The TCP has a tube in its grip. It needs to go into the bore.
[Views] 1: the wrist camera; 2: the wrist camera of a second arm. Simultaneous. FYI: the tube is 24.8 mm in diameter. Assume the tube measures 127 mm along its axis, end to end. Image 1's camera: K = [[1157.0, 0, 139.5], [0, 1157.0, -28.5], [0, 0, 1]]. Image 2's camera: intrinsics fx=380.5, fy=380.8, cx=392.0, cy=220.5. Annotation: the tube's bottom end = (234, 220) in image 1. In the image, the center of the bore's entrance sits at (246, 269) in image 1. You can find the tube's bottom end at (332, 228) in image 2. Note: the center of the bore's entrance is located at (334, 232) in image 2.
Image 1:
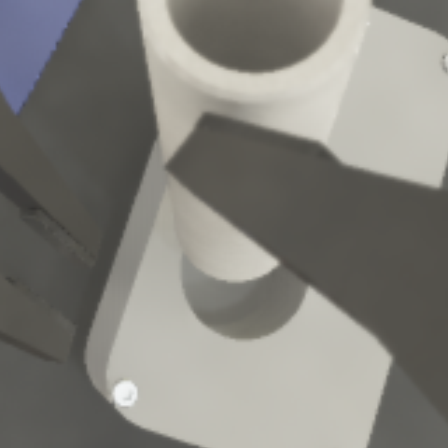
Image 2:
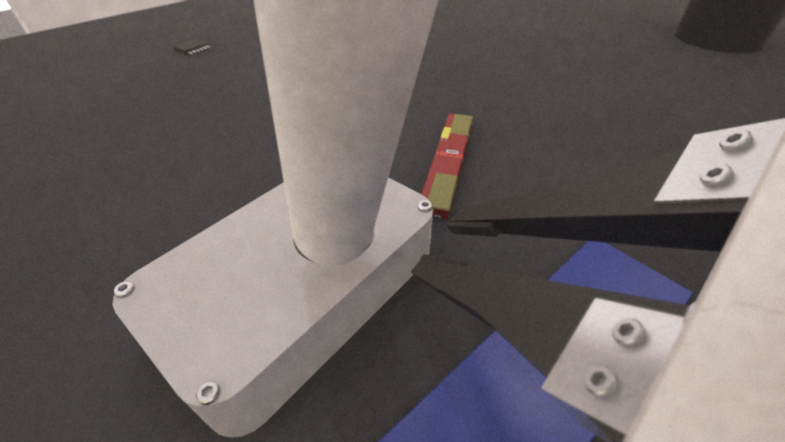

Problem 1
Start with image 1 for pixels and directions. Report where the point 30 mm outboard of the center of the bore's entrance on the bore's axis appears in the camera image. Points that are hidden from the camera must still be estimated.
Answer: (294, 284)
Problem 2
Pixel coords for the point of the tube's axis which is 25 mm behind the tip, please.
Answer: (236, 194)
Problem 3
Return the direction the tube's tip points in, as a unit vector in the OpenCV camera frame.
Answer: [0.06, 0.39, 0.92]
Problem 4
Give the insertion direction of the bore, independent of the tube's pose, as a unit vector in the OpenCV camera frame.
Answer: [-0.23, 0.15, 0.96]
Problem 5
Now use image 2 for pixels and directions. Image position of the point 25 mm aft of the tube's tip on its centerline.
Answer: (335, 186)
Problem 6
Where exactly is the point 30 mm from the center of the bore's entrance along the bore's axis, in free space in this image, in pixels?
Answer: (322, 166)
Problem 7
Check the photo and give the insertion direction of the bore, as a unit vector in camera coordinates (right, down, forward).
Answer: [0.01, 0.72, 0.70]
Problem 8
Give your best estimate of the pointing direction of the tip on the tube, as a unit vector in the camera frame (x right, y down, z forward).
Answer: [-0.16, 0.44, 0.88]
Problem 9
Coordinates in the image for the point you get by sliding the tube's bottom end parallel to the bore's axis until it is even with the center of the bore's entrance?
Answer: (338, 261)
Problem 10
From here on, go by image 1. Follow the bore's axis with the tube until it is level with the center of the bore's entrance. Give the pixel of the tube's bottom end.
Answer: (212, 216)
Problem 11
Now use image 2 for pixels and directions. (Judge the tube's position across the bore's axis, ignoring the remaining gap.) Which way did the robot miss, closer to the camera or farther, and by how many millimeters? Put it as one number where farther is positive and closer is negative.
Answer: -14 mm
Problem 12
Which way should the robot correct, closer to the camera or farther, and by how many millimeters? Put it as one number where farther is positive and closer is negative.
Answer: +14 mm
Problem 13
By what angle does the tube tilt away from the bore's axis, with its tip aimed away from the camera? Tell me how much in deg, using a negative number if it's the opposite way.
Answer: 20.9
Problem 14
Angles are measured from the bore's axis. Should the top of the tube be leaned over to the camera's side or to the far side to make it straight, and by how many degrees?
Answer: To the far side, 20.9 degrees.
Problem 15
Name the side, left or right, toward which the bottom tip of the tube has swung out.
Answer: left
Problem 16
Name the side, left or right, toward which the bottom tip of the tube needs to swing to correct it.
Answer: right
